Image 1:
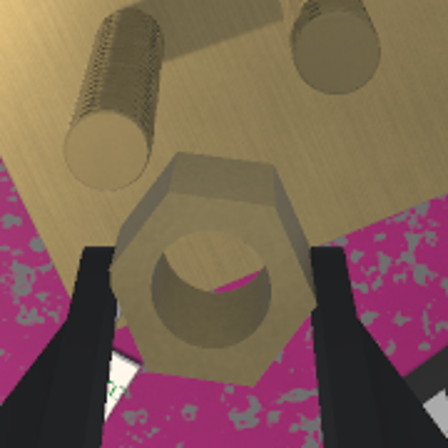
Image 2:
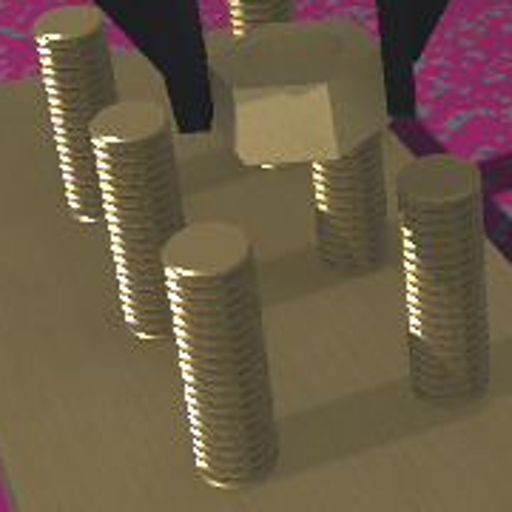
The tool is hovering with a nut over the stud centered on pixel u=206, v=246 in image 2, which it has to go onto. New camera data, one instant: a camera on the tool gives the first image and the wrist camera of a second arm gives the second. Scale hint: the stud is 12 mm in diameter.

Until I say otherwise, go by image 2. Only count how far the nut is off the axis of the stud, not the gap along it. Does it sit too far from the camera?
No.

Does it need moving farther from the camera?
Yes.

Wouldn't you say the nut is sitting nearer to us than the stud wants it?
Yes

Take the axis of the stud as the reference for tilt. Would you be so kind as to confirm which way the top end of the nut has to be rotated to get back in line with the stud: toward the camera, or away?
Toward

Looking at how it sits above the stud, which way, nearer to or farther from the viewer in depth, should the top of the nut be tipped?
Toward the viewer

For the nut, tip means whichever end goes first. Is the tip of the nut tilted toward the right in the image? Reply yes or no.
yes

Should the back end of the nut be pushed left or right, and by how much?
Right, 3°

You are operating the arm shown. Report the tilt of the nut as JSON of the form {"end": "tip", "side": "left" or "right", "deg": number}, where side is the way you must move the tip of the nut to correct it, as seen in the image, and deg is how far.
{"end": "tip", "side": "left", "deg": 3}

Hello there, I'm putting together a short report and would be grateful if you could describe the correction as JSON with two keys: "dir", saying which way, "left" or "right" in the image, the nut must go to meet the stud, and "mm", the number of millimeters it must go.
{"dir": "left", "mm": 14.2}

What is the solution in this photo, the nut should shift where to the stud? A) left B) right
A

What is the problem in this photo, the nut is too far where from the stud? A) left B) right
B
